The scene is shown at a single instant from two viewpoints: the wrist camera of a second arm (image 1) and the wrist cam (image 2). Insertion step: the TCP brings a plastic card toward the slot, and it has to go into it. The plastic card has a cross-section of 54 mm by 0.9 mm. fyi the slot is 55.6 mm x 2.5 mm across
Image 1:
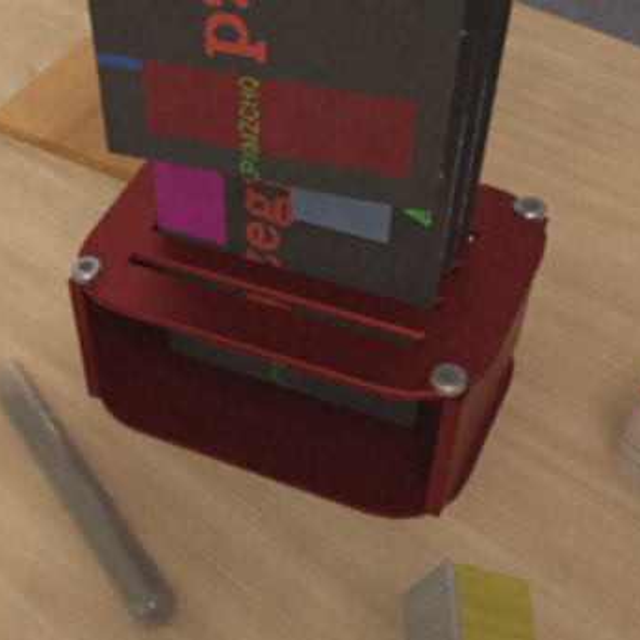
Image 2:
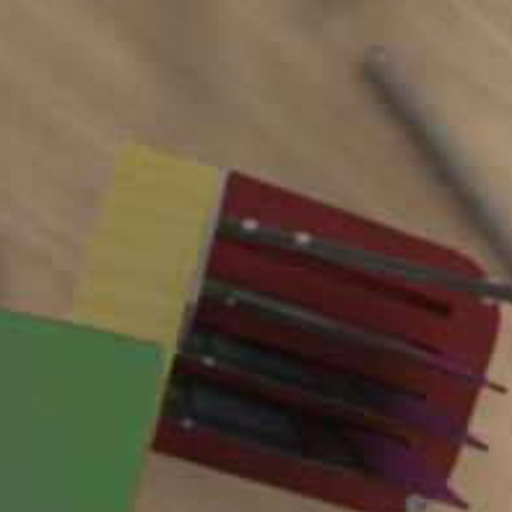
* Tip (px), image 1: (263, 180)
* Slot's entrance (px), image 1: (269, 296)
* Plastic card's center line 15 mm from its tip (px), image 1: (263, 99)
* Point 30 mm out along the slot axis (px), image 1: (269, 159)
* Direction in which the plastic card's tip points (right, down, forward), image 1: [0.10, 0.61, 0.78]
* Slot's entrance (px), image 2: (325, 269)
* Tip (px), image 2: (350, 262)
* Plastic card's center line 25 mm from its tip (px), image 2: (376, 266)
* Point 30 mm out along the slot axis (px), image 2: (348, 275)
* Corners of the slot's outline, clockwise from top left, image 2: (193, 217), (453, 307), (449, 319), (189, 229)
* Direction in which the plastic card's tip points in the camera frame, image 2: [-0.24, 0.02, 0.97]
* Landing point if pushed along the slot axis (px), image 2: (328, 258)
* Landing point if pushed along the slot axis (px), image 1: (263, 305)

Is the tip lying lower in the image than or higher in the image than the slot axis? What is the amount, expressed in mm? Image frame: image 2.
2.3 mm higher

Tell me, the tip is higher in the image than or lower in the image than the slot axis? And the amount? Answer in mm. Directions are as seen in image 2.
2.3 mm higher

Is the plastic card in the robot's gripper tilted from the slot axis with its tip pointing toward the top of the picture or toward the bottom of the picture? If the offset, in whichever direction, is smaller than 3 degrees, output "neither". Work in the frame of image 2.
neither

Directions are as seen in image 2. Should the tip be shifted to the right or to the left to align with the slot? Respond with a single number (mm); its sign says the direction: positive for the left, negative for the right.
0.7

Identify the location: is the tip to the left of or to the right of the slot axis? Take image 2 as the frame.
Right

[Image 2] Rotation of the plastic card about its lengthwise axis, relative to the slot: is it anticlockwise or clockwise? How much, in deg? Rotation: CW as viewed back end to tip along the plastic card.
5 degrees anticlockwise

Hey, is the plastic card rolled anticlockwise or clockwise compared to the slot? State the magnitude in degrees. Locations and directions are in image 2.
5 degrees anticlockwise

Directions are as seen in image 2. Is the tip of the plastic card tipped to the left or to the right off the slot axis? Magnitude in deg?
0 degrees
